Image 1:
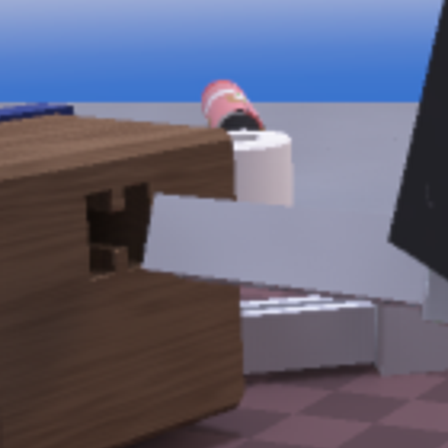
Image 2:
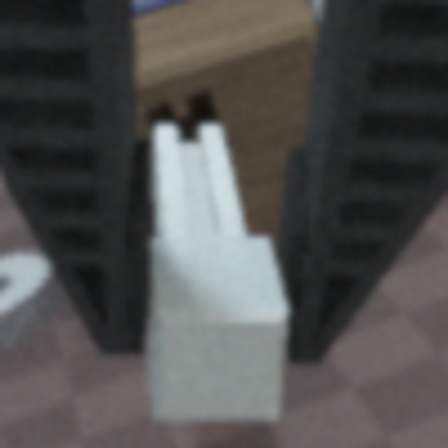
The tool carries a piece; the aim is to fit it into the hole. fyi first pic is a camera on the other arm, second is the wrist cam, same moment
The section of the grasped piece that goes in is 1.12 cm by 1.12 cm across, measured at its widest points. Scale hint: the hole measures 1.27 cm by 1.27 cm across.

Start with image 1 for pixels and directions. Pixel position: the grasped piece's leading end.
(171, 237)
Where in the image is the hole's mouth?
(120, 230)
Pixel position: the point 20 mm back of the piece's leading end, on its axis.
(277, 249)
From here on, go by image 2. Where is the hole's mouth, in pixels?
(186, 132)
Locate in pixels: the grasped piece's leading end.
(186, 155)
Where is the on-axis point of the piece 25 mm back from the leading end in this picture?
(195, 211)
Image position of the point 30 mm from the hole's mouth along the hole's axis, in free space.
(185, 199)
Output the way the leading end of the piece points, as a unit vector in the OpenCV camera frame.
[-0.01, -0.48, 0.88]
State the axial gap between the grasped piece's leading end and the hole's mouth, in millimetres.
11.1
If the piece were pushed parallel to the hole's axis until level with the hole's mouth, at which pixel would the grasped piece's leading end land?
(187, 131)
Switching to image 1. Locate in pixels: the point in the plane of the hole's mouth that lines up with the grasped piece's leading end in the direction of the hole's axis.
(120, 230)
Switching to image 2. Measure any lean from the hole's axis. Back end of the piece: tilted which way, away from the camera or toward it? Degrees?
Toward the camera, 1.6°
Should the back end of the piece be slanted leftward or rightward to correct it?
It should be slanted leftward.
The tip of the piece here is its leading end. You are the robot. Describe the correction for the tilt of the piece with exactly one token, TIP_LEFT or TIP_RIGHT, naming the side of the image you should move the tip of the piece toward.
TIP_RIGHT
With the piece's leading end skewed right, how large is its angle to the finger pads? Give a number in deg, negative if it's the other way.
-4.8
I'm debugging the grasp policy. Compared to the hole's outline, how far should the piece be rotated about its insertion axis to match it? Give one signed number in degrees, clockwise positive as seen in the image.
-19.8°
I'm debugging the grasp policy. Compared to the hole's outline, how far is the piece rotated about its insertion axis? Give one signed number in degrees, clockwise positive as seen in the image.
19.8°
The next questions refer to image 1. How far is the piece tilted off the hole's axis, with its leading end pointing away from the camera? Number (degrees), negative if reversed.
-3.5
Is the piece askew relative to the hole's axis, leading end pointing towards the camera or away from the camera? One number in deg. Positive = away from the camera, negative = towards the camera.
-3.5
